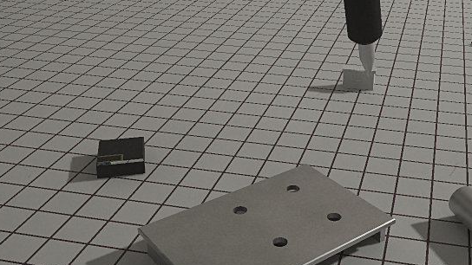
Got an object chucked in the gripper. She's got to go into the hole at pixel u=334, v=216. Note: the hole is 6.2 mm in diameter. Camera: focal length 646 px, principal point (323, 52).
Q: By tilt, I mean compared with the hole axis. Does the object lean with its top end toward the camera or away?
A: toward
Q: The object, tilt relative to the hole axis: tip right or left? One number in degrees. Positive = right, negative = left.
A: 7
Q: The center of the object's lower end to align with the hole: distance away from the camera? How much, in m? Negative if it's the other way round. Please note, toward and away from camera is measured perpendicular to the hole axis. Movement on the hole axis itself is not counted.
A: 0.0100
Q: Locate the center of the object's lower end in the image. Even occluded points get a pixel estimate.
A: (369, 76)
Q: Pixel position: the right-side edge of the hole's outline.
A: (341, 217)
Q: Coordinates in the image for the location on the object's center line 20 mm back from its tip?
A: (364, 31)
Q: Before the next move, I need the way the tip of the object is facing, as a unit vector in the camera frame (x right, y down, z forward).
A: [0.12, 0.82, 0.56]
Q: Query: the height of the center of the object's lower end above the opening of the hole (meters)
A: 0.0684
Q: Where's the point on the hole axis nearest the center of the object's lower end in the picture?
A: (339, 65)
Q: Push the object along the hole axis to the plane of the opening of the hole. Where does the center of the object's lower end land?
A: (360, 232)
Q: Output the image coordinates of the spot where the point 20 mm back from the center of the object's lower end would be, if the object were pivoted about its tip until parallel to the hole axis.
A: (372, 25)
